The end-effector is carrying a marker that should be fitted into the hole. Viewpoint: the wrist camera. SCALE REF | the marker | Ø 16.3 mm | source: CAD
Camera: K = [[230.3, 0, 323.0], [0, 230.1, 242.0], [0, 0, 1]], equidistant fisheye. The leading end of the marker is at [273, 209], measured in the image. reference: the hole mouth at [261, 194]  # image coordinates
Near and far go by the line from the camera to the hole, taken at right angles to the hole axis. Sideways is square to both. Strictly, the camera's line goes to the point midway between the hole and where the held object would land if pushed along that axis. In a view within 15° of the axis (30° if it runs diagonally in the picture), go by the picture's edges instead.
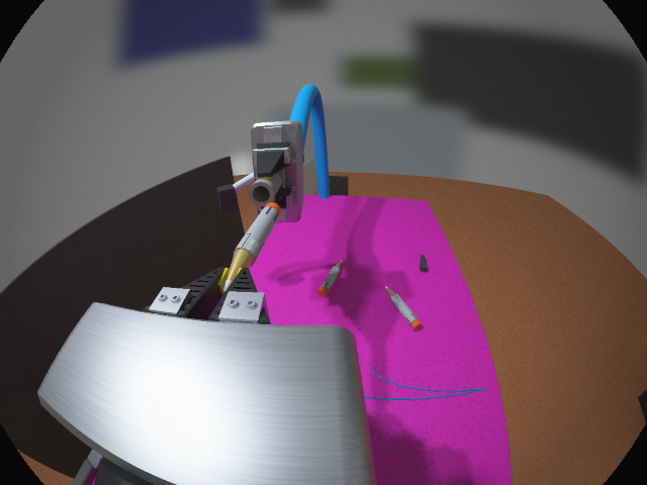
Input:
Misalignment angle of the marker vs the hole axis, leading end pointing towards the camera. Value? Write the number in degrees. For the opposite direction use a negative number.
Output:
+5
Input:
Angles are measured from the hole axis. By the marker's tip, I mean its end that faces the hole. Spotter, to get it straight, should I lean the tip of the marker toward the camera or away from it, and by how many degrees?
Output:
Away from the camera, 5°
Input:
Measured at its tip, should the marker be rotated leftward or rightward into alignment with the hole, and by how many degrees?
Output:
Leftward, 4°
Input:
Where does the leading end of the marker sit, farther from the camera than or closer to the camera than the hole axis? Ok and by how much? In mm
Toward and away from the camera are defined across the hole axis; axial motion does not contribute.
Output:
farther, 7.0 mm
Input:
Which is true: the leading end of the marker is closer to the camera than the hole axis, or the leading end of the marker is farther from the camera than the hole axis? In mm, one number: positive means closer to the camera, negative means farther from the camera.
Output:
-7.0
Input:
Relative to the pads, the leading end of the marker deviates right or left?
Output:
right
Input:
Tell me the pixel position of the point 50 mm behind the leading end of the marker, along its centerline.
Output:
[255, 238]
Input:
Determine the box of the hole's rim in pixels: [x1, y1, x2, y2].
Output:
[252, 185, 269, 202]
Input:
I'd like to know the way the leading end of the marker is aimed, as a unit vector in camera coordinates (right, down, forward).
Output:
[0.09, -0.54, 0.83]
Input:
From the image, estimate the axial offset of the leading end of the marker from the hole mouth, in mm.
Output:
1.4 mm
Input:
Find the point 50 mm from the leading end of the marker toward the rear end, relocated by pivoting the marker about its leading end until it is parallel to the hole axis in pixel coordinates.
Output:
[261, 236]
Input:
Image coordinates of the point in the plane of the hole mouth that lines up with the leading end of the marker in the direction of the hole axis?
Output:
[273, 209]
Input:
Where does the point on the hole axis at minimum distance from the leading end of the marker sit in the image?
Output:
[260, 195]
